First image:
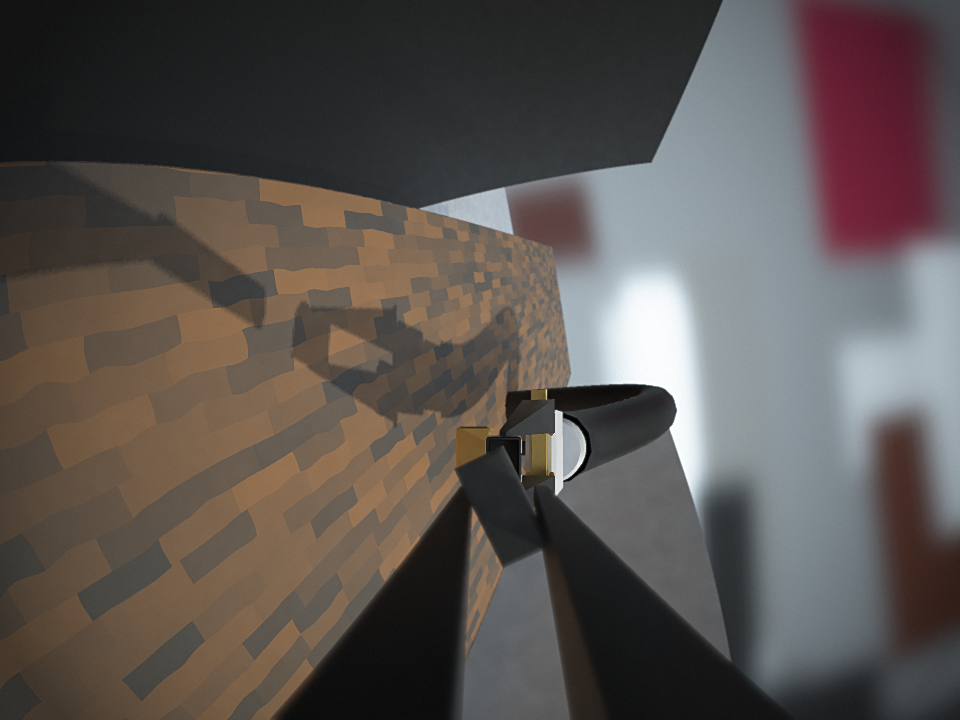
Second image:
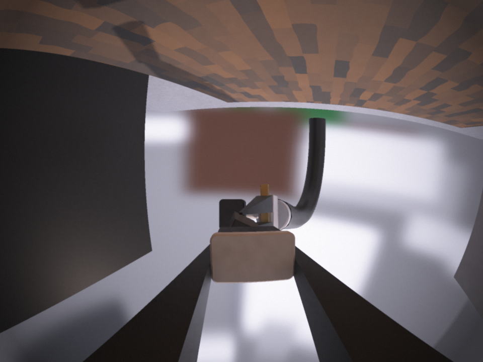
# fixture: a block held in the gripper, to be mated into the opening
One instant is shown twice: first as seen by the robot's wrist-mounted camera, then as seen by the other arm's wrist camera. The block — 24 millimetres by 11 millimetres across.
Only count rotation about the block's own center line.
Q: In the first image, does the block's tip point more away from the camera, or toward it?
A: away

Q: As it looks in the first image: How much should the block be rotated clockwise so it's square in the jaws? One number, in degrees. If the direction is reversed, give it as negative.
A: 26

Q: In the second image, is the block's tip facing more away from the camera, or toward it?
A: toward
